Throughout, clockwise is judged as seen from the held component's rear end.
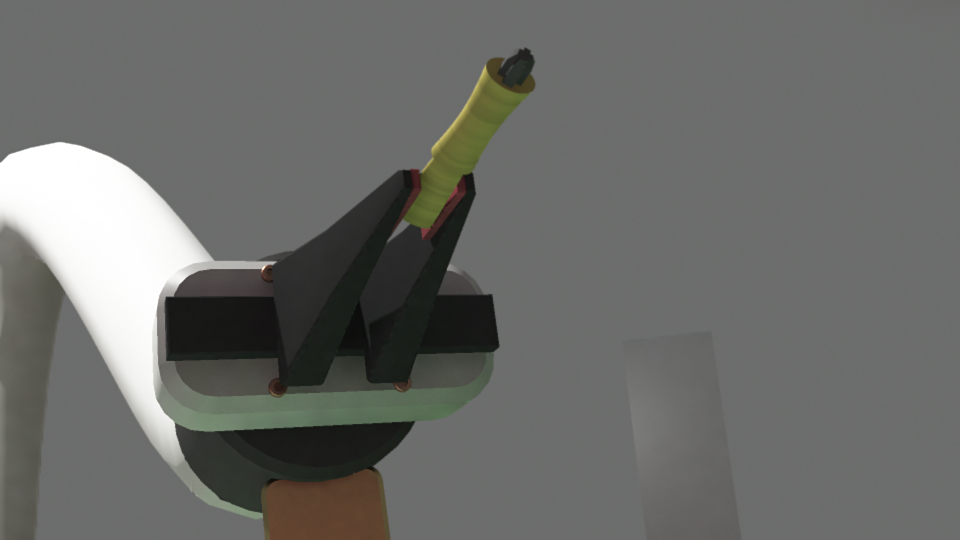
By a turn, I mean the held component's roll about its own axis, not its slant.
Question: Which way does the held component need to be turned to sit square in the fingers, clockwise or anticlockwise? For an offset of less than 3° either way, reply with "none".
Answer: Clockwise
